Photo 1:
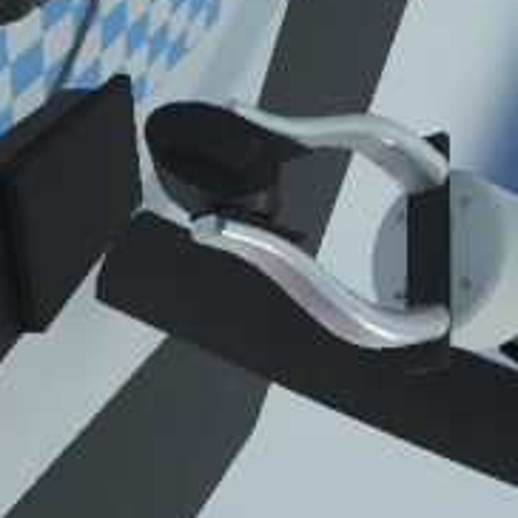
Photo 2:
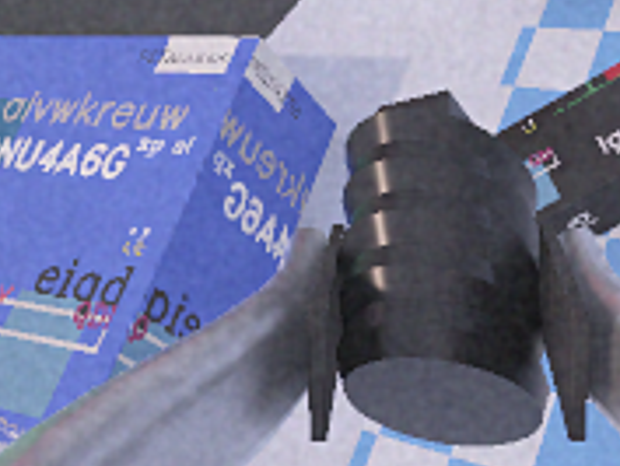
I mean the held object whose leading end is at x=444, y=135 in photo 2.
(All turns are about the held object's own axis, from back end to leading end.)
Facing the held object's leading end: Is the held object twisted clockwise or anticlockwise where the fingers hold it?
clockwise
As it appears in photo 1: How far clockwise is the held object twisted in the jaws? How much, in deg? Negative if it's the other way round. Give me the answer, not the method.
24
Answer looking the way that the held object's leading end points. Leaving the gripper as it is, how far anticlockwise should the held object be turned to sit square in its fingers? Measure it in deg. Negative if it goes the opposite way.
-24
